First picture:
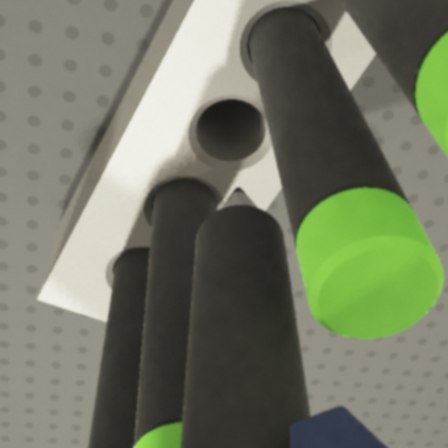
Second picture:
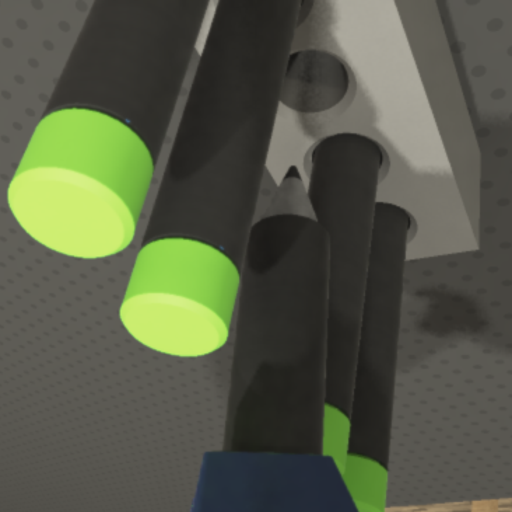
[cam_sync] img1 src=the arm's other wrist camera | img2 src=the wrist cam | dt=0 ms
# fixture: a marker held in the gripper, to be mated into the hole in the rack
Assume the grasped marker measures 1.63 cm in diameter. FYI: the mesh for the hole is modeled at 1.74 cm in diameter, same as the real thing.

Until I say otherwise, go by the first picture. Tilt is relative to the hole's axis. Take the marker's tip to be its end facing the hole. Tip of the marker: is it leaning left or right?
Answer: Right.
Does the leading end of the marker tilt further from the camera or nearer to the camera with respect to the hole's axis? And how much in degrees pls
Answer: further, 4°
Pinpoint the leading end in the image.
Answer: (238, 190)
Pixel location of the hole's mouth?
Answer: (231, 134)
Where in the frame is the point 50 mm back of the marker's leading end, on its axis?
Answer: (244, 363)
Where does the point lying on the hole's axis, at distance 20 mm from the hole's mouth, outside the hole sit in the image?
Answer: (236, 177)
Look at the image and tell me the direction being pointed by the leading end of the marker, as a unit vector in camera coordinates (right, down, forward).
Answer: [-0.05, -0.50, 0.87]
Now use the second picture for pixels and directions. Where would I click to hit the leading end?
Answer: (293, 168)
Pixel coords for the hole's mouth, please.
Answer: (308, 88)
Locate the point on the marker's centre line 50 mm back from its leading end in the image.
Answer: (277, 377)
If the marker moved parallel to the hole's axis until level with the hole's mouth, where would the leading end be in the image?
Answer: (308, 88)
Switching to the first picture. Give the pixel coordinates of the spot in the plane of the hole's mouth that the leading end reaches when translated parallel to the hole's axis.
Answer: (231, 134)
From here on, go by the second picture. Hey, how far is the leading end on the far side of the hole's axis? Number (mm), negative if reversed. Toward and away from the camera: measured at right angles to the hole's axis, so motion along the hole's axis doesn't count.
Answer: 0.0
